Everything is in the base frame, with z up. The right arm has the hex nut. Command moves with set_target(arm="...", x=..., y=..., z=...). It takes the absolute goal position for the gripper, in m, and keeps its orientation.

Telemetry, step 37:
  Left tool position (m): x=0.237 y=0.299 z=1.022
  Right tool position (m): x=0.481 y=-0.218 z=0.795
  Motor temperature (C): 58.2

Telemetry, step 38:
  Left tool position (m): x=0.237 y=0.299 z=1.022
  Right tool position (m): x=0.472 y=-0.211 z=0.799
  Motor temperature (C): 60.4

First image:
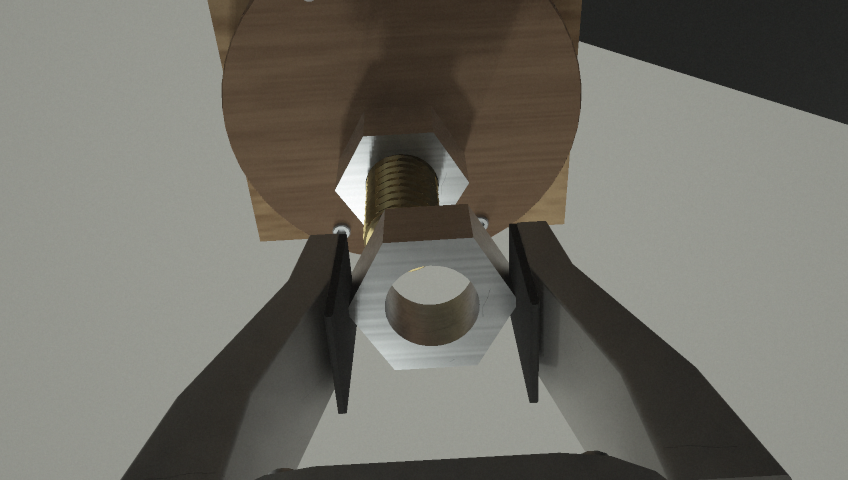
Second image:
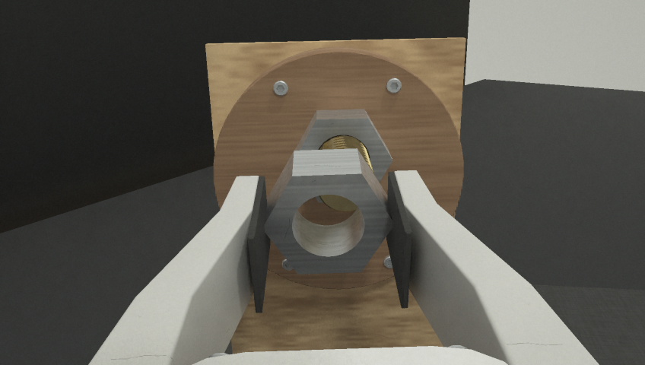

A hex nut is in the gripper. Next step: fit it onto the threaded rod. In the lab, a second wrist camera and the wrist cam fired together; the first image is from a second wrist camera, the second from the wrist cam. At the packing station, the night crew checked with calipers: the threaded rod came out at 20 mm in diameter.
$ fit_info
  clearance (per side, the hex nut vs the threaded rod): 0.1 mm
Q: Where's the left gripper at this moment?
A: x=0.237 y=0.299 z=1.022
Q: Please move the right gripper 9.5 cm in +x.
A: set_target(arm="right", x=0.567, y=-0.211, z=0.799)
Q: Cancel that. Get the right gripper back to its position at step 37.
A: set_target(arm="right", x=0.481, y=-0.218, z=0.795)
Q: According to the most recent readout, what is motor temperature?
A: 60.4 C
